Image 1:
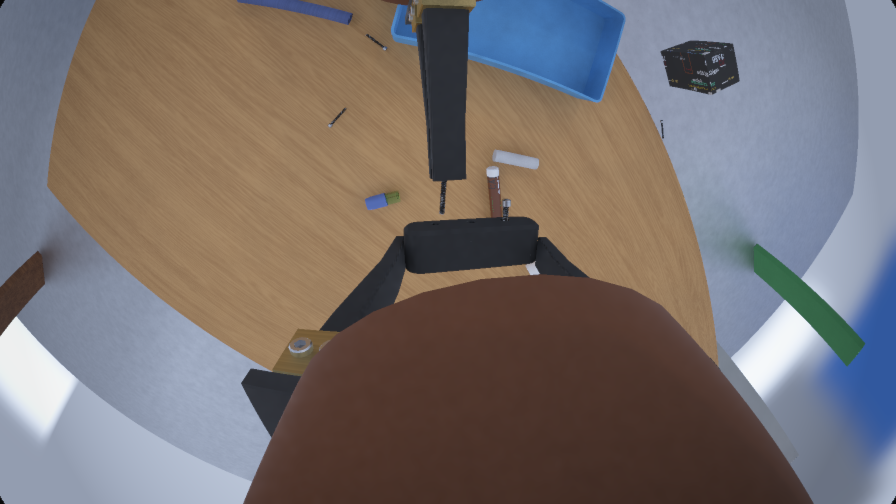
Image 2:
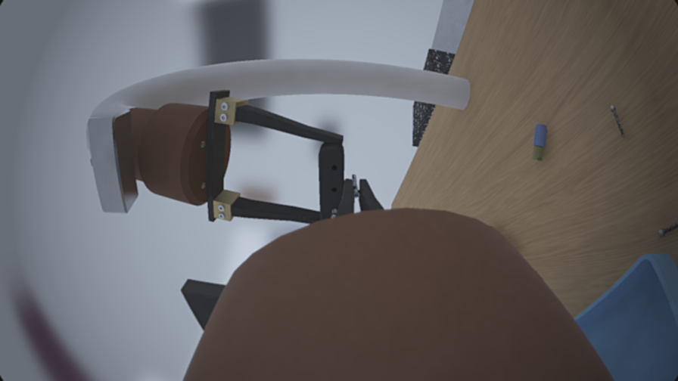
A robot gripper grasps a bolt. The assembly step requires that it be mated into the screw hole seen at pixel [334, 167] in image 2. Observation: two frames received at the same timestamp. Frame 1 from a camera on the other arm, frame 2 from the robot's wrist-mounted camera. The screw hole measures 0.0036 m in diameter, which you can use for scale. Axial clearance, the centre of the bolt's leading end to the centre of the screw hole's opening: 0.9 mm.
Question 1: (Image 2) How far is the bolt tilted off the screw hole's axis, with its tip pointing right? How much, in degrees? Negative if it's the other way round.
0

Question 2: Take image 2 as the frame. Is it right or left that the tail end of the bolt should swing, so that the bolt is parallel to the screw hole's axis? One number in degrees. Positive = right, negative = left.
0

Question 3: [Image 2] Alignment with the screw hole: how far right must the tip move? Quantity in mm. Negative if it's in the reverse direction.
-12.9

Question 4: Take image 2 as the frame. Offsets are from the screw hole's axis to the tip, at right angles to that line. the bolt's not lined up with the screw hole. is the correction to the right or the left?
to the left

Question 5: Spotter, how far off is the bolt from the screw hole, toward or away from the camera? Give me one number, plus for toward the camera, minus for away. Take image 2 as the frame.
-6.3 mm

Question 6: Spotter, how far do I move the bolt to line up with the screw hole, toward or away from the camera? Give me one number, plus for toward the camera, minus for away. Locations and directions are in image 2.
+6.3 mm

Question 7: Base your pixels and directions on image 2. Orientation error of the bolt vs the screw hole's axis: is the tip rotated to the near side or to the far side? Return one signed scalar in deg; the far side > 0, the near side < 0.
-4
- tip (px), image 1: (441, 213)
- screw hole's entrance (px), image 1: (435, 223)
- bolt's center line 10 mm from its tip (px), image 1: (443, 193)
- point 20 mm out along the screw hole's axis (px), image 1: (435, 180)
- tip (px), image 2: (353, 175)
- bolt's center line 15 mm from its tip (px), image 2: (355, 186)
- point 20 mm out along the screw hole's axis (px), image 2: (334, 179)
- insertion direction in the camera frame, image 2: [0.00, -0.43, 0.90]
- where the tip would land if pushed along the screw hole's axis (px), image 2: (353, 175)
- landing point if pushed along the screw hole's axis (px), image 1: (441, 215)
